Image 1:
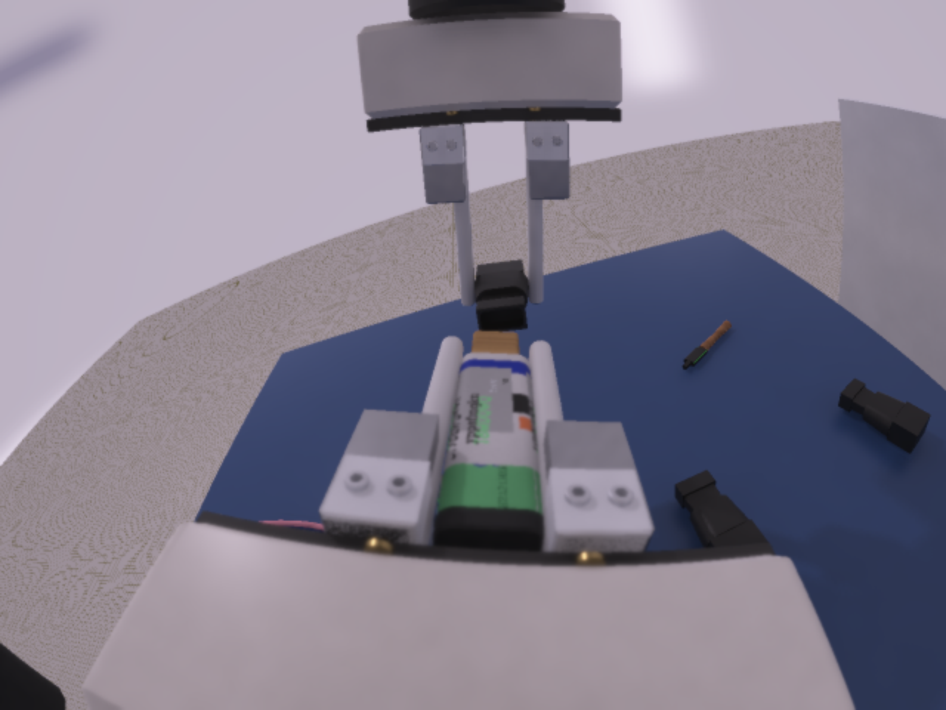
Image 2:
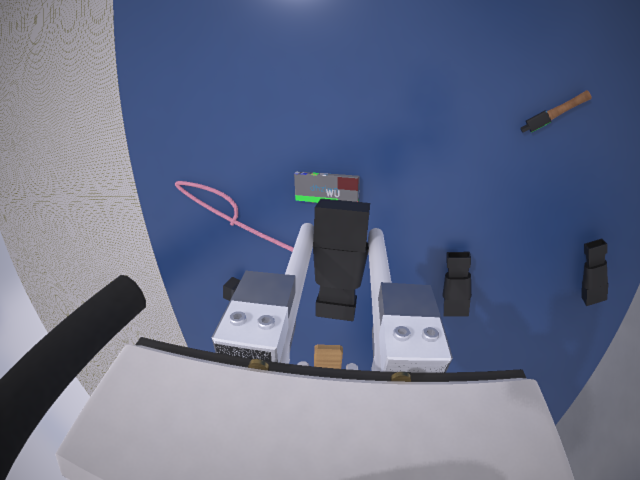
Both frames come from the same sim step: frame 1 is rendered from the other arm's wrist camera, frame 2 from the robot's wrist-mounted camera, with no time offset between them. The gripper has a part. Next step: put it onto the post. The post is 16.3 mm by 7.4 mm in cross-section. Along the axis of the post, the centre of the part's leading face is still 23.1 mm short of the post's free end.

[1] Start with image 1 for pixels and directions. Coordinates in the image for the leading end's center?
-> (501, 319)

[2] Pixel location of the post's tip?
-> (495, 338)

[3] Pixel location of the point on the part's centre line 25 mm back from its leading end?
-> (501, 298)

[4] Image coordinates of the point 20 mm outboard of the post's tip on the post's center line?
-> (496, 317)

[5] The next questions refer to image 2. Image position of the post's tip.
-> (328, 347)

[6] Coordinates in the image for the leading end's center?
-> (335, 313)

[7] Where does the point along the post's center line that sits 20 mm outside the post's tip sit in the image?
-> (330, 319)

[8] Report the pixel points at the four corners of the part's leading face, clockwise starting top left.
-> (318, 304), (355, 309), (353, 321), (314, 316)

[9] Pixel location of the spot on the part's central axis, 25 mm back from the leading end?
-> (338, 272)

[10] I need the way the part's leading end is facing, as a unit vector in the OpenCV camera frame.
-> [-0.04, 0.92, 0.40]

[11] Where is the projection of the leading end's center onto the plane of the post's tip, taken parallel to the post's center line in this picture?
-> (333, 344)

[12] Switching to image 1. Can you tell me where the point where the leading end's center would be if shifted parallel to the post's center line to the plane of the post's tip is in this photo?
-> (502, 343)

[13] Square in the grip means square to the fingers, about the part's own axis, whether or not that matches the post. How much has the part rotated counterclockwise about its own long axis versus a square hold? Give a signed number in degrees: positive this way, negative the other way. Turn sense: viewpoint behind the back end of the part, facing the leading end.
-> -5

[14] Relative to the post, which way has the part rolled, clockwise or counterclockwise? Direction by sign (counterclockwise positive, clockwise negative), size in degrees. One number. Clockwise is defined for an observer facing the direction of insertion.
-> -10

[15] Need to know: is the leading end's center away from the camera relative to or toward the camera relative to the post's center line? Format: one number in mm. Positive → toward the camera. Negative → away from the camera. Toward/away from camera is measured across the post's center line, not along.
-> -2.0

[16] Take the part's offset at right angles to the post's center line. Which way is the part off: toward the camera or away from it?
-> Away from the camera, 2.0 mm.

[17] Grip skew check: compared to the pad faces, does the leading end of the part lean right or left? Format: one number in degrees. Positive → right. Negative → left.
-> 0

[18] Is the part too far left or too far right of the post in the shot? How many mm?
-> Right, 2.4 mm

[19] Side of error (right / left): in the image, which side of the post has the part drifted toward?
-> Right
